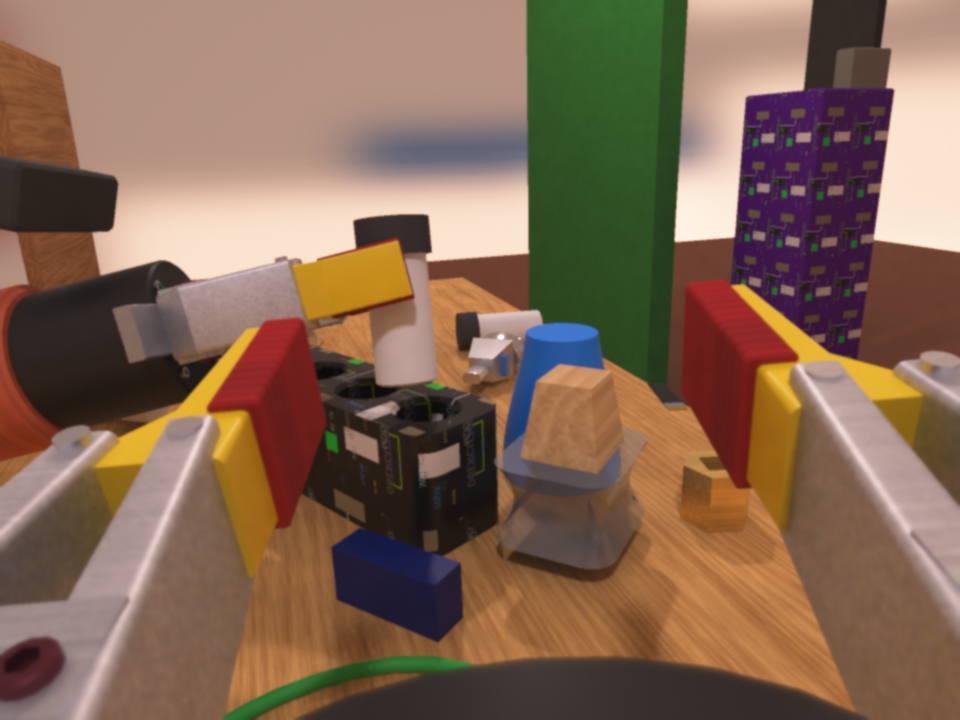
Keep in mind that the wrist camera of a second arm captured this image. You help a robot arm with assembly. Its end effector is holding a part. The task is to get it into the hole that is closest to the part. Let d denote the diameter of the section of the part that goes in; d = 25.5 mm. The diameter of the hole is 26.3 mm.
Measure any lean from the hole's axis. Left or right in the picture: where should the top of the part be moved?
Right
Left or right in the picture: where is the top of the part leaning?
Left
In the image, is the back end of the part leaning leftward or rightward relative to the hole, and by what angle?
Leftward, 2°
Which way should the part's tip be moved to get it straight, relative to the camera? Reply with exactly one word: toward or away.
away
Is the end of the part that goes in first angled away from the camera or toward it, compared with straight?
toward
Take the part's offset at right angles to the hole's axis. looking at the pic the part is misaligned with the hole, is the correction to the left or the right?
to the right
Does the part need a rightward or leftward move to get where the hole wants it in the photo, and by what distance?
Rightward, 7.4 mm
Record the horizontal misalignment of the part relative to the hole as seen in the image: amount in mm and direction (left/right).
7.4 mm left
